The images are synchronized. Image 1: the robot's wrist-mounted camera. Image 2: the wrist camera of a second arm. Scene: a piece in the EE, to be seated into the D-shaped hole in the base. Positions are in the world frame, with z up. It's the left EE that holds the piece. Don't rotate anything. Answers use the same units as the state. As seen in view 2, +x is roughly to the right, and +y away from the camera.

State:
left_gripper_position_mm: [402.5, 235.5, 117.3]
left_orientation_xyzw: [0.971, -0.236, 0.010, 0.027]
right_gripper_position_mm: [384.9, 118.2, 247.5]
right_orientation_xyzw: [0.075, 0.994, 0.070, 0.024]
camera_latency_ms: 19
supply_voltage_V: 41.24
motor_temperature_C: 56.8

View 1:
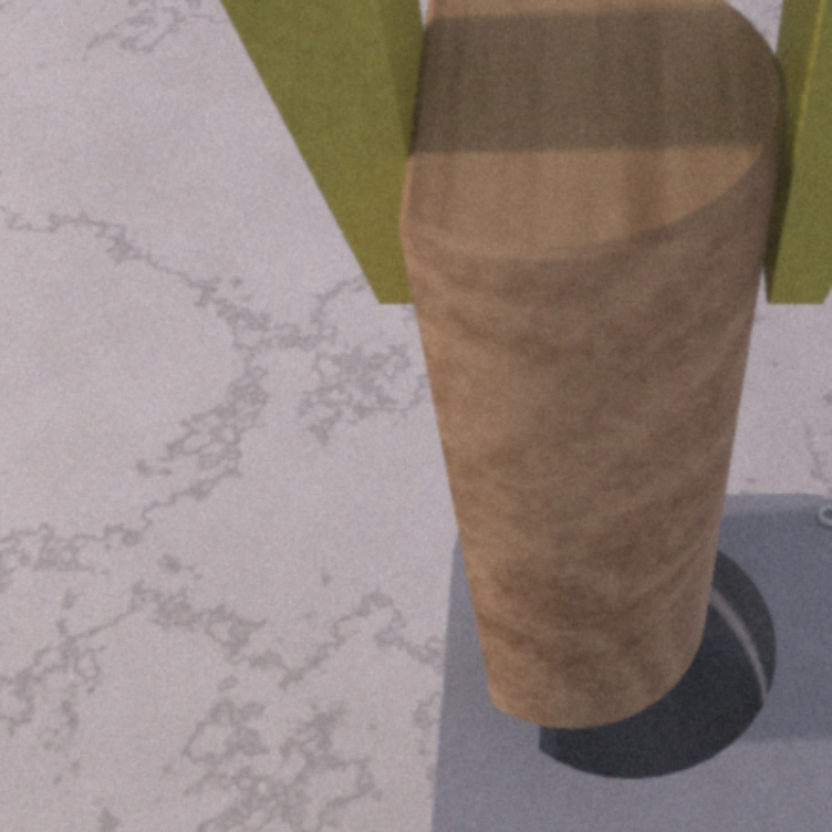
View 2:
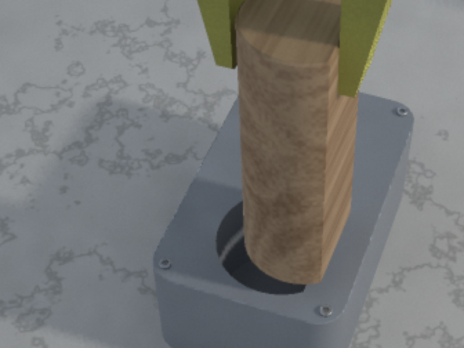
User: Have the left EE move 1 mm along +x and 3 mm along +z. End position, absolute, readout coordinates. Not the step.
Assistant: [403.5, 235.5, 120.3]
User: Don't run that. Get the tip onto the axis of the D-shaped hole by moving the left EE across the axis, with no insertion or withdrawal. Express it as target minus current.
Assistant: [-6.4, 5.5, 0.0]
